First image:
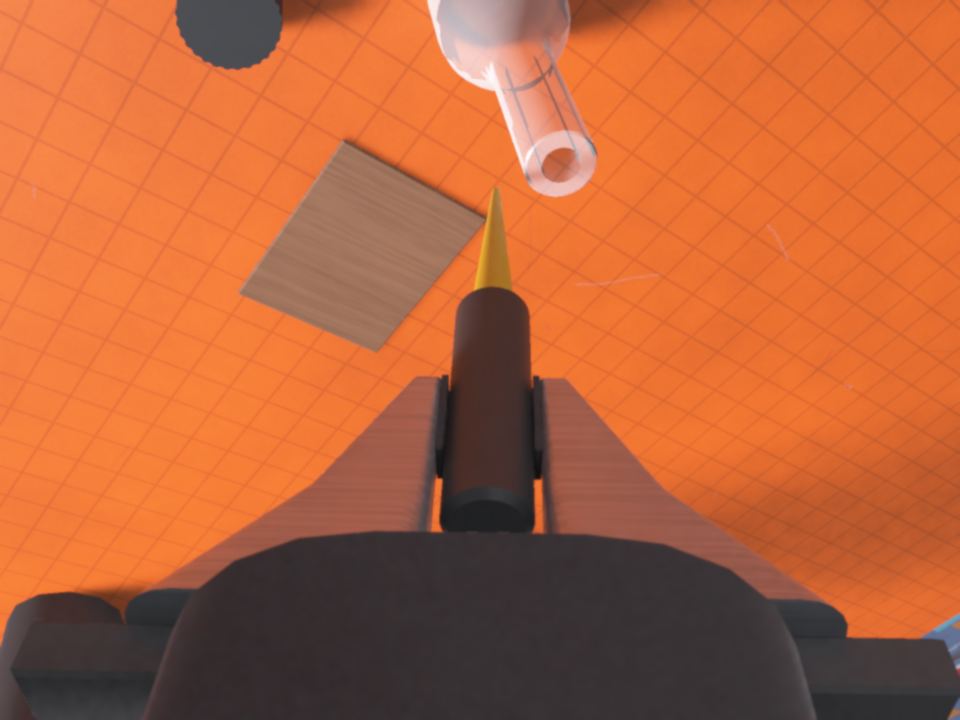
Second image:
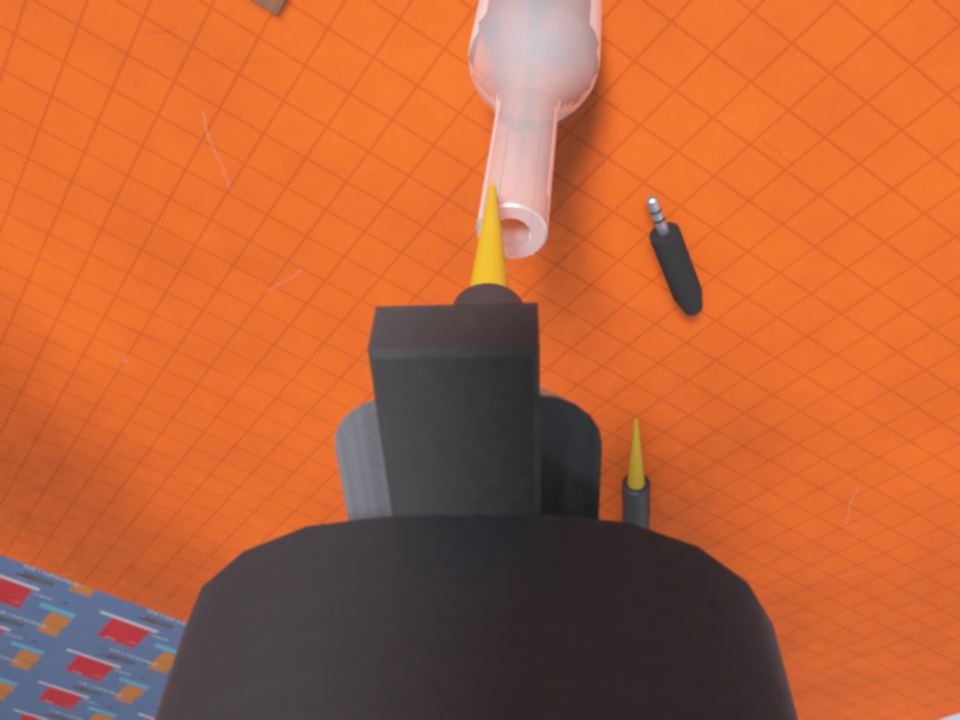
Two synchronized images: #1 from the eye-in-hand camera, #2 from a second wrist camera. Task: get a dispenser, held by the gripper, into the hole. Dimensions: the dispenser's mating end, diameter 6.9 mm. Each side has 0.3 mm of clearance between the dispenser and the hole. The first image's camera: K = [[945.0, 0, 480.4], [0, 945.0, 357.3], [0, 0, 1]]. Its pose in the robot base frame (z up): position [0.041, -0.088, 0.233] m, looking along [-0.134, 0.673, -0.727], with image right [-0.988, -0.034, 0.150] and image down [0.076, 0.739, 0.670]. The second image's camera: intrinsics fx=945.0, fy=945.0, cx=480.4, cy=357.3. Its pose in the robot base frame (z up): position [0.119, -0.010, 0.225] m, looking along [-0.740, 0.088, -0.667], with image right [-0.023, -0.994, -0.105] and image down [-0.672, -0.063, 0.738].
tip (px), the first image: [496, 190]
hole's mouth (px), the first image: [561, 165]
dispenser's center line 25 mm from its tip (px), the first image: [494, 263]
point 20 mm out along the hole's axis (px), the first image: [586, 227]
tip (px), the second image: [492, 187]
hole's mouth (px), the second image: [511, 233]
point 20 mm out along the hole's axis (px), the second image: [502, 305]
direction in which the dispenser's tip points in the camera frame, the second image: [0.03, -0.61, 0.79]
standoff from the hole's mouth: 0.22 cm
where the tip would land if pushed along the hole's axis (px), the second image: [493, 180]
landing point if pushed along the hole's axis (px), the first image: [494, 184]
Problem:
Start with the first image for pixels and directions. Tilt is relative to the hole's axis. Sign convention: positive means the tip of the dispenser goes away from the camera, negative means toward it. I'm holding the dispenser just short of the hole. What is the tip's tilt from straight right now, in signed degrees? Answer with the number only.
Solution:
8
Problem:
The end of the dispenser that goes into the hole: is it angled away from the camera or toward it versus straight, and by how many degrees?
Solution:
Away from the camera, 8°
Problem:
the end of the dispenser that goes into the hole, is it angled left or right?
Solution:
right
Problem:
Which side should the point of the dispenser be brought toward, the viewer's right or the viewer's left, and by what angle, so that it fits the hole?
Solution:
The viewer's left, 8°
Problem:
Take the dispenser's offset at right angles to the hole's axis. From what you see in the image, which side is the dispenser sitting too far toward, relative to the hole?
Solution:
The left
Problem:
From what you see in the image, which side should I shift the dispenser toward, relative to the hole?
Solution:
The right
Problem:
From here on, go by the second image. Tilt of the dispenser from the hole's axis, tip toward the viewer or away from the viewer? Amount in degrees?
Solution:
11° away
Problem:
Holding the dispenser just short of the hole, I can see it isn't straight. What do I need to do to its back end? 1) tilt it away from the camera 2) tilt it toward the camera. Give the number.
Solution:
1
